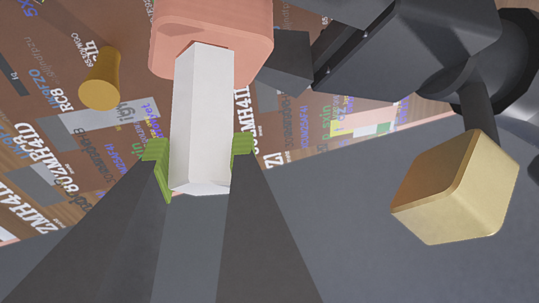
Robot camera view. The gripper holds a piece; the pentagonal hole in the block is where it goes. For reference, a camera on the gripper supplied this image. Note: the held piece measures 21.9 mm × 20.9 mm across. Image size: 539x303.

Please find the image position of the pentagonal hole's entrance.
(205, 57)

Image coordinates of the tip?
(207, 58)

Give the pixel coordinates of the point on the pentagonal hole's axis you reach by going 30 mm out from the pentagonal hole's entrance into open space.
(202, 124)

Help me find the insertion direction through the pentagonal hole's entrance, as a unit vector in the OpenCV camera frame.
[-0.02, -0.95, 0.31]

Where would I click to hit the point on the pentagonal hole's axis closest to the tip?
(204, 80)

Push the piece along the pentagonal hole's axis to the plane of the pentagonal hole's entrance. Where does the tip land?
(208, 33)

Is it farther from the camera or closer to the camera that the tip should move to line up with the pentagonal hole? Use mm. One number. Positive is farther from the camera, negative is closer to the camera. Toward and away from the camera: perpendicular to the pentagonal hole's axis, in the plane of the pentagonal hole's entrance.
16

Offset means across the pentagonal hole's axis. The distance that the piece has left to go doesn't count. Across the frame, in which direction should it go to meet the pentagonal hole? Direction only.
left

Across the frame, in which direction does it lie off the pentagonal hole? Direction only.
right
